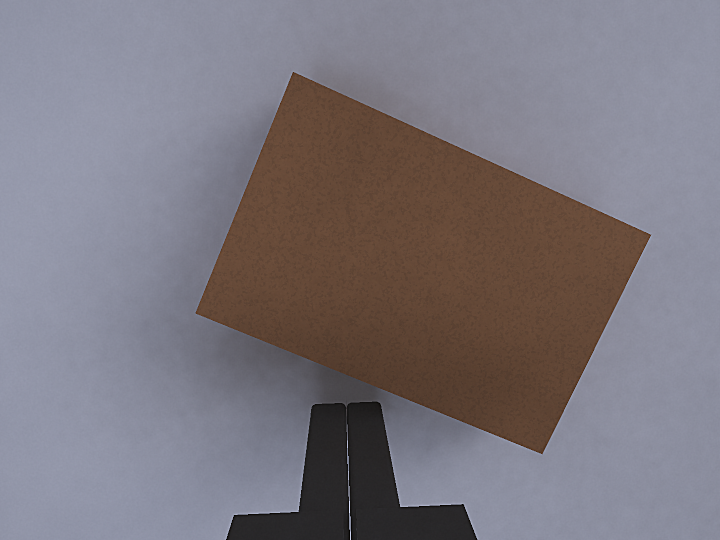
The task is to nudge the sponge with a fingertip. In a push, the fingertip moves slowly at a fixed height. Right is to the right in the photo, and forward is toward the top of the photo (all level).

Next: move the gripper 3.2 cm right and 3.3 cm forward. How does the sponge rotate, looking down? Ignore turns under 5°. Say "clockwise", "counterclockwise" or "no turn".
counterclockwise
